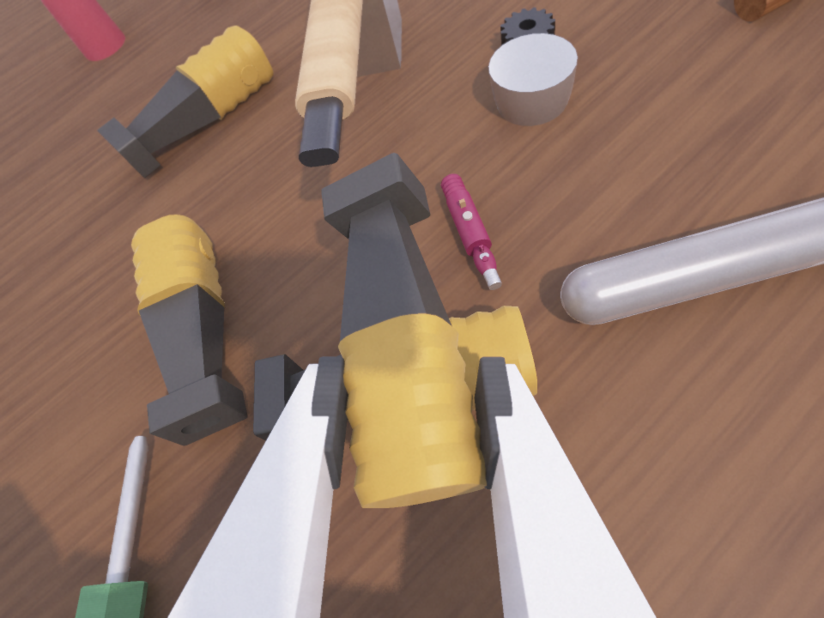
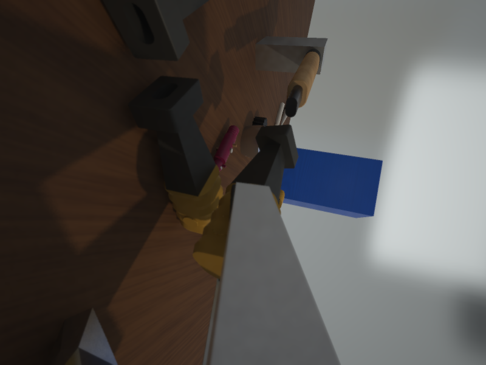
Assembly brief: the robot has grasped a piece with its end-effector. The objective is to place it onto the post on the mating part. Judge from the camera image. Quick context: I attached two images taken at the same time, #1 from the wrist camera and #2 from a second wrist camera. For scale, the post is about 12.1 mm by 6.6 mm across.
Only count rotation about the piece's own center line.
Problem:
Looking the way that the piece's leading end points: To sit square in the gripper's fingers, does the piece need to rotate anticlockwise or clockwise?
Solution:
clockwise
